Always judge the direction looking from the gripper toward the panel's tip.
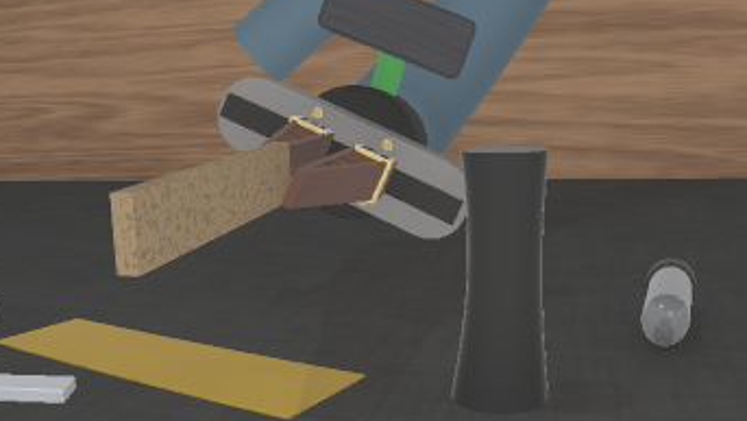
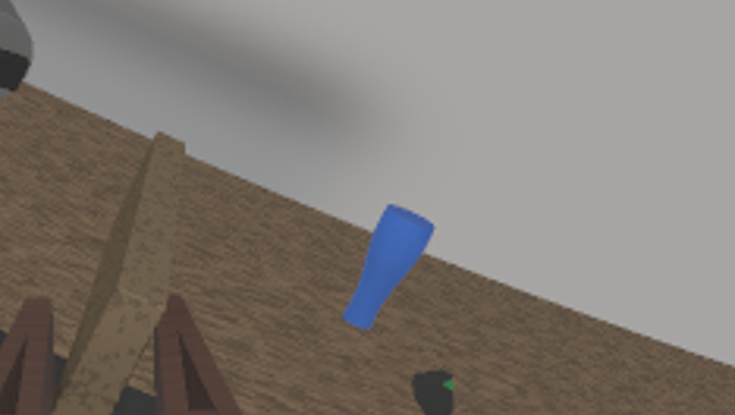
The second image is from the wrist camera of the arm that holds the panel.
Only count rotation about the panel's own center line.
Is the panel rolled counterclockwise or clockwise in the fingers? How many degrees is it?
26° clockwise
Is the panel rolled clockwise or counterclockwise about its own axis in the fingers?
clockwise
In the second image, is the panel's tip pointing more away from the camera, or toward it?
away
